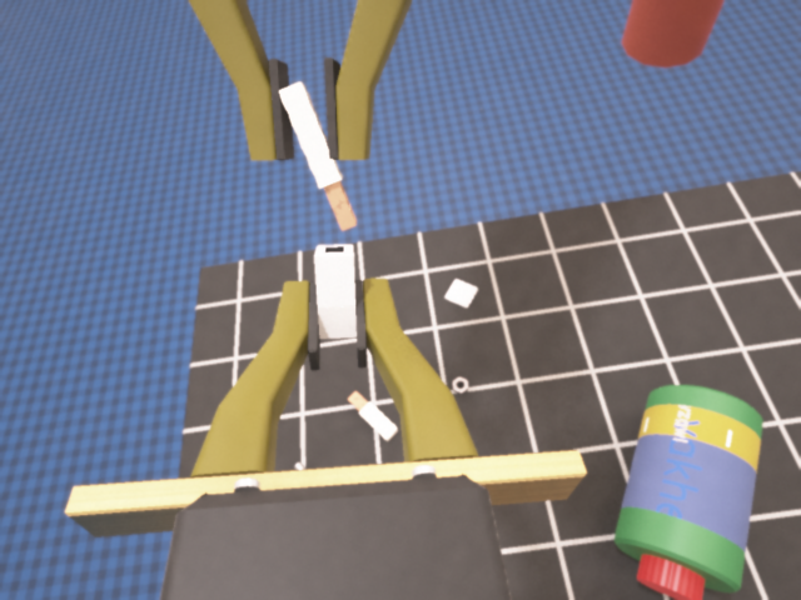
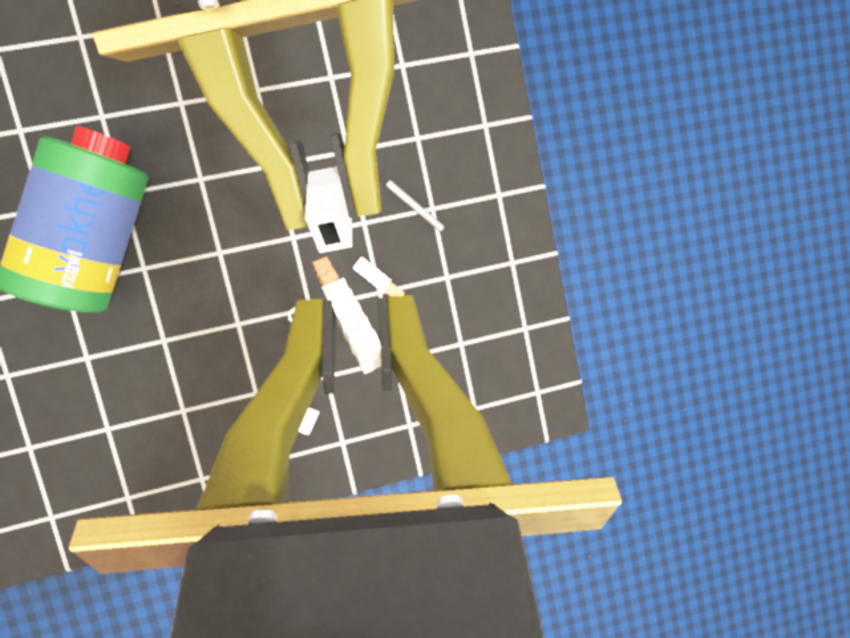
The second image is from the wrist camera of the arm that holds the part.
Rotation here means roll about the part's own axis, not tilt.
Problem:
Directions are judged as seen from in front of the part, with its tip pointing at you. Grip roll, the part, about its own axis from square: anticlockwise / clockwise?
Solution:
Clockwise
